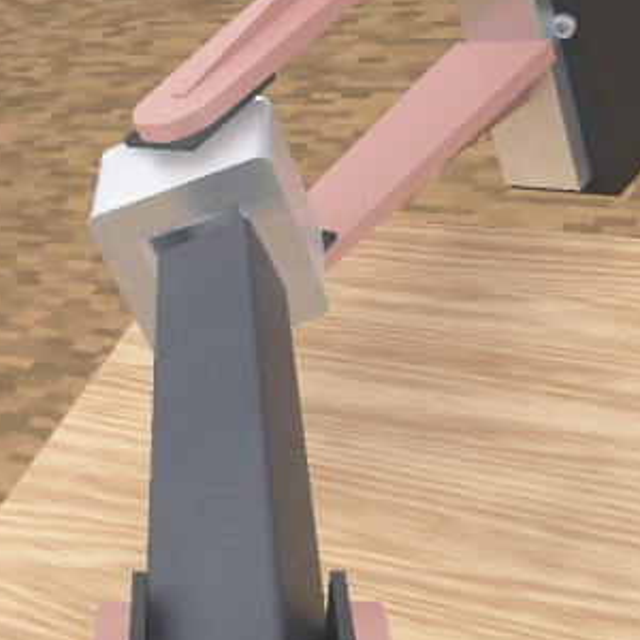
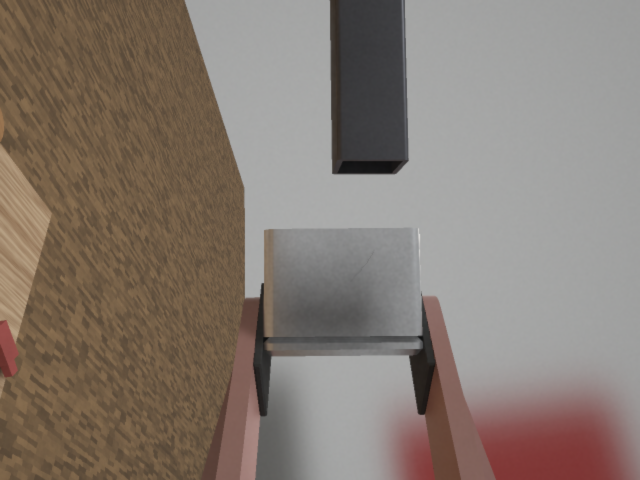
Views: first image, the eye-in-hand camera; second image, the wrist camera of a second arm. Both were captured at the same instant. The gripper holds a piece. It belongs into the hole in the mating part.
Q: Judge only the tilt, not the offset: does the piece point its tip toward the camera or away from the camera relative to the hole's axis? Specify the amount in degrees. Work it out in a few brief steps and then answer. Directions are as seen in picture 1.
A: Tip at (222, 275)
50 mm back along its center line: (232, 496)
If it were straight, that would be at (216, 500)
The difference has a component of 4.8 px toward the camera
At about 6.34 px/mm, that's 4.8 / 6.34 = 0.8 mm
Its rear end leans asin(0.8 / 50) = 1° that way, so its tip points away from the camera
Answer: Away, 1 degree
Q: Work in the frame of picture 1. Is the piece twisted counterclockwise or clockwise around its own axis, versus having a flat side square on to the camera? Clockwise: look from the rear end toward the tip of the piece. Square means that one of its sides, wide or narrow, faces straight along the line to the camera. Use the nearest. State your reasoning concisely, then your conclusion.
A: Across its tip, its midline runs from (177, 294) to (268, 256)
Square to the camera, that would run from (172, 278) to (273, 273)
So it's rolled about 23° counterclockwise
Answer: Counterclockwise
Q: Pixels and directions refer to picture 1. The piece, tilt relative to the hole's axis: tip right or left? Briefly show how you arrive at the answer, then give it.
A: Tip at (222, 275)
50 mm back along its center line: (232, 496)
If it were straight, that would be at (216, 500)
The difference has a component of 16.4 px right
At about 8.54 px/mm, that's 16.4 / 8.54 = 1.9 mm
Its rear end leans asin(1.9 / 50) = 2° that way, so its tip points left
Answer: Left
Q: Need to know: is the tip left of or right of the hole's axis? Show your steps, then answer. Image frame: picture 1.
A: Tip at (222, 275), hole at (210, 267)
Gap along the axis ≈ 15.0 mm
Pushed straight in, it lands at (224, 225)
Its miss has a component of 11.8 px right
Scale that way ≈ 6.23 px/mm
Offset = 11.8 / 6.23 = 1.9 mm
Answer: Right
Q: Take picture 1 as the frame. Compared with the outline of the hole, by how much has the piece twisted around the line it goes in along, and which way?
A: Anticlockwise, 4°.
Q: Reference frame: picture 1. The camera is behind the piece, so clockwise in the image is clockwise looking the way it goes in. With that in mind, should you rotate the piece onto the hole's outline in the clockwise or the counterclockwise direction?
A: Rotate it in the clockwise direction.
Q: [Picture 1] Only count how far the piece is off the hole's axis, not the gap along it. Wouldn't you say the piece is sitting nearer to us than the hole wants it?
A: Yes
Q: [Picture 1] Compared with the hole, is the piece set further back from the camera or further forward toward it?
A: Further forward
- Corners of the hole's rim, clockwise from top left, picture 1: (148, 244), (237, 212), (271, 290), (185, 319)
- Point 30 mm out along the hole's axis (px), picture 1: (206, 377)
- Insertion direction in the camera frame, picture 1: [0.05, -0.64, 0.77]
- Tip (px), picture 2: (368, 167)
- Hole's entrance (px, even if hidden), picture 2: (339, 238)
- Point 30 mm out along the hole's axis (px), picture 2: (337, 109)
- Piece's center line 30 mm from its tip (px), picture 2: (366, 35)
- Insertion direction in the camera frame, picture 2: [0.01, 0.99, -0.13]
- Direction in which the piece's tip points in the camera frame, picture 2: [0.01, 1.00, -0.09]
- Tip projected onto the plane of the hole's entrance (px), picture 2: (369, 235)
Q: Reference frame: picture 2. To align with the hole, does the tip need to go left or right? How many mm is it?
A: Left, 6.7 mm
